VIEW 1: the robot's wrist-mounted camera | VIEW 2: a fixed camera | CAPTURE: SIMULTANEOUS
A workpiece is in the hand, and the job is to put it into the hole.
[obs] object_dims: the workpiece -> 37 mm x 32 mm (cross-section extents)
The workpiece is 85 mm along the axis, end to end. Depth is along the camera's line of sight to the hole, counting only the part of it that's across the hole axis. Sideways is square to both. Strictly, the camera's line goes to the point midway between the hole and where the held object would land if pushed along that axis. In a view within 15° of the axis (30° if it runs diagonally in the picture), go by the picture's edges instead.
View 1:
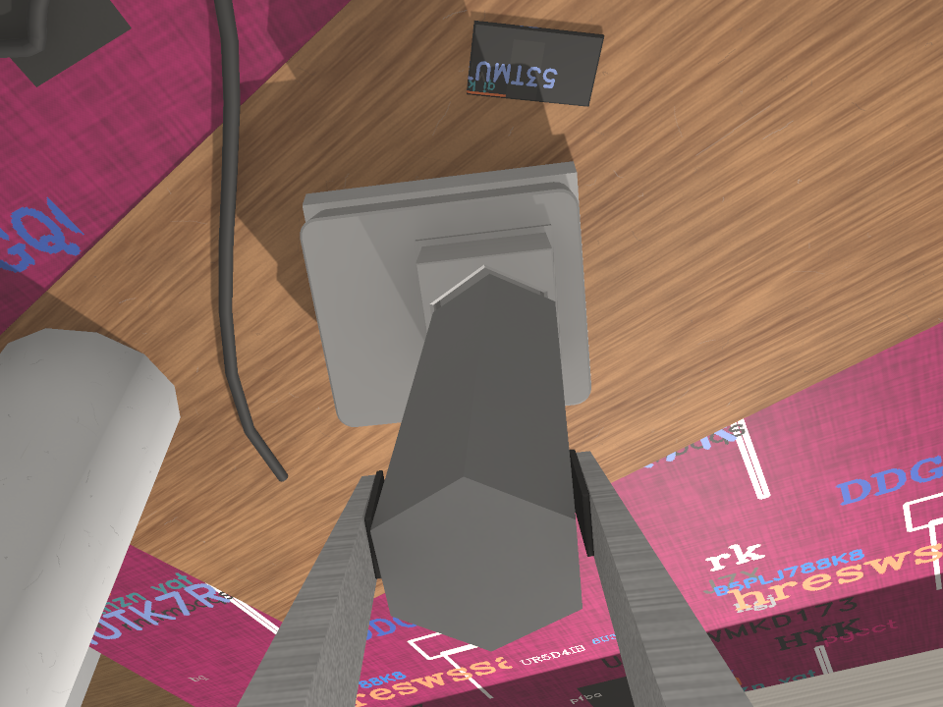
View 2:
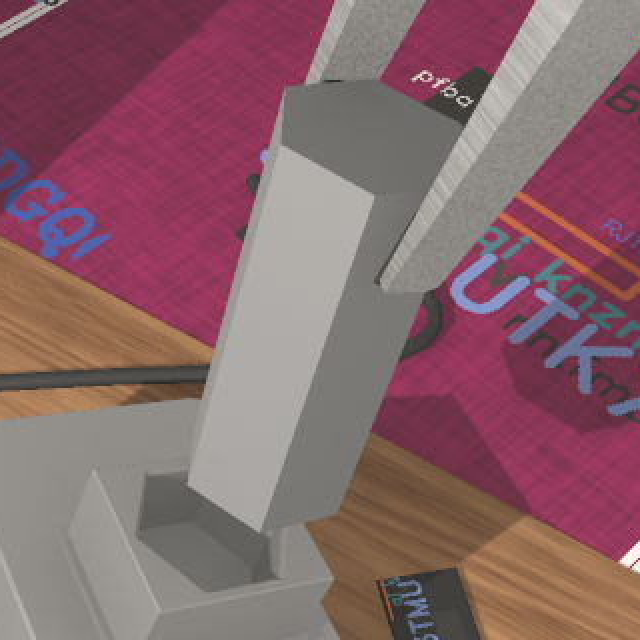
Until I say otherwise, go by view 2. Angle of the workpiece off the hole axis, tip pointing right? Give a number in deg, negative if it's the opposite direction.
7
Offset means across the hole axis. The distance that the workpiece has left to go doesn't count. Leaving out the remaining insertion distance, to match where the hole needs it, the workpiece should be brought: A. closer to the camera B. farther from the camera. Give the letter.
A
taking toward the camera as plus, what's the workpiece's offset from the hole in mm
-1.9 mm
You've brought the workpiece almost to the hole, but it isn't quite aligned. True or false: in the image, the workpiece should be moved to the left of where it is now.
True
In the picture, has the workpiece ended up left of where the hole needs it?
No
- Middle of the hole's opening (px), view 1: (492,329)
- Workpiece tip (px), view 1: (497,338)
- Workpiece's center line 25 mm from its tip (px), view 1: (493,385)
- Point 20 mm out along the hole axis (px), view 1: (492,354)
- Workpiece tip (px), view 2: (264,468)
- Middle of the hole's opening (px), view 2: (213,523)
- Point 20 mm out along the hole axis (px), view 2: (243,465)
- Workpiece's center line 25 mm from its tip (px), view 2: (291,384)
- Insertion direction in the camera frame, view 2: [-0.29, 0.67, 0.68]
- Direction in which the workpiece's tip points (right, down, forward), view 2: [-0.18, 0.71, 0.69]
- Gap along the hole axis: 20.4 mm
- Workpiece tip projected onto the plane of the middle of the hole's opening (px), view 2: (233,526)
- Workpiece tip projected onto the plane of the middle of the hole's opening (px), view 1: (496,315)
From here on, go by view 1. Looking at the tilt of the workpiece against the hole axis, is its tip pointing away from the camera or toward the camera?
Toward
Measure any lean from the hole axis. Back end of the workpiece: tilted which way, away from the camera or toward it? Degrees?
Away from the camera, 6°
